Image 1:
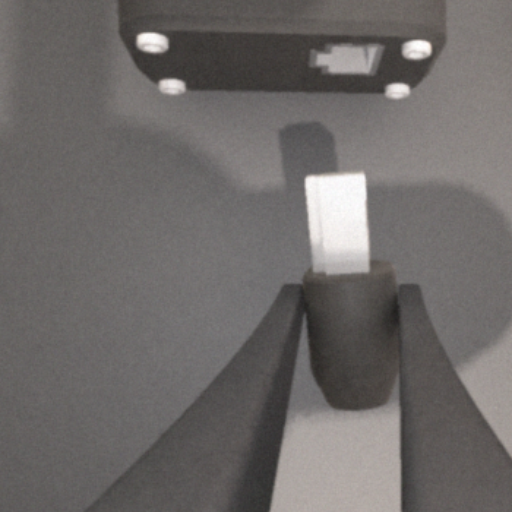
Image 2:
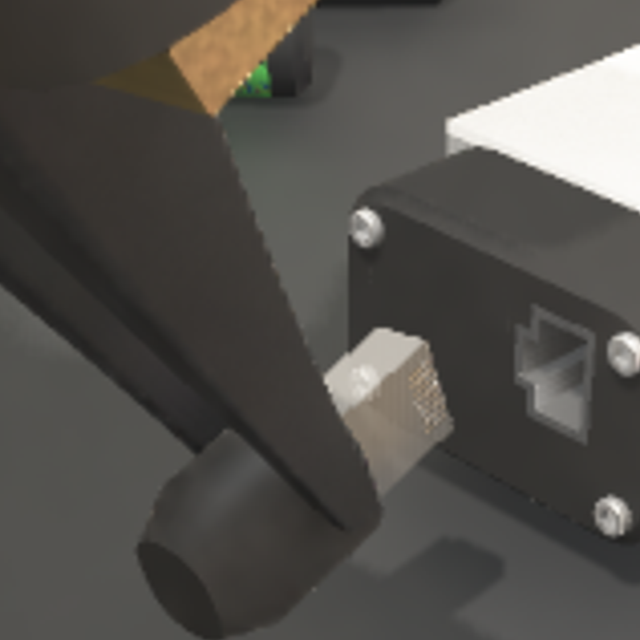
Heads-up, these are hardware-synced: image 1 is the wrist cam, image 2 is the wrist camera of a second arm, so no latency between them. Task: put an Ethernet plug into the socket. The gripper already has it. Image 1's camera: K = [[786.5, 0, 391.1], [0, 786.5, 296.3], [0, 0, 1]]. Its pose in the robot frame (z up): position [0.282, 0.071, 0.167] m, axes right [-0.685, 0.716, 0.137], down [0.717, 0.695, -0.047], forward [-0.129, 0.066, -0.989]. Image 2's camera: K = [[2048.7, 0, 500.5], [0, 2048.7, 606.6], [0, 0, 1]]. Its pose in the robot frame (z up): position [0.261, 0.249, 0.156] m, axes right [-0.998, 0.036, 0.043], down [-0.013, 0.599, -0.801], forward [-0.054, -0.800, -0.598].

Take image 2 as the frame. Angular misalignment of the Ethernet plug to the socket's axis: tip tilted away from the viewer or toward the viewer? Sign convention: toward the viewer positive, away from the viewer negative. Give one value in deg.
+6

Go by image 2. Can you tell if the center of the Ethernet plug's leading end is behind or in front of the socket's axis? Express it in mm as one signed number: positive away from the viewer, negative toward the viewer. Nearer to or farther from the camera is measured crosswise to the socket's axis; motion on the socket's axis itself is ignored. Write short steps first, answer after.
Image 2: tip at (418, 376), socket at (560, 375)
Image 1: tip at (341, 173), socket at (351, 60)
Let g be the gap along the axis, d the offset away from image 2's camera, and s the offset downward in image 2
s ≈ -6.8 mm
In image 2 it looks 13.3 mm out along the axis: 0.74 g + 0.67 d + 0.01 s = 13.3
In image 1 it looks -1.9 mm across the axis (right is positive): -0.81 d + 0.59 s = -1.9
Solving: g = 20.4 mm, d = -2.6 mm
Final answer: -2.6

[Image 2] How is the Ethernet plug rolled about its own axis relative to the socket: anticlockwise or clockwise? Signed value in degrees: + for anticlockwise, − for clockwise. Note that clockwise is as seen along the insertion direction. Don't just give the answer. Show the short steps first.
Across its tip, its midline runs from (404, 332) to (431, 419)
Matched to the socket, that would run from (410, 334) to (426, 417)
So it's rolled about 8° anticlockwise
Final answer: +8
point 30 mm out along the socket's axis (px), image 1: (355, 240)
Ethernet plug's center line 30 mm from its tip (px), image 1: (356, 359)
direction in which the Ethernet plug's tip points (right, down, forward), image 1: [-0.07, -0.98, -0.20]
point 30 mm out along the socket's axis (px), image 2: (369, 475)
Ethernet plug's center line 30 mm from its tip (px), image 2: (225, 550)
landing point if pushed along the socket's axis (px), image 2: (546, 313)
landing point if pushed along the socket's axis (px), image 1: (339, 44)
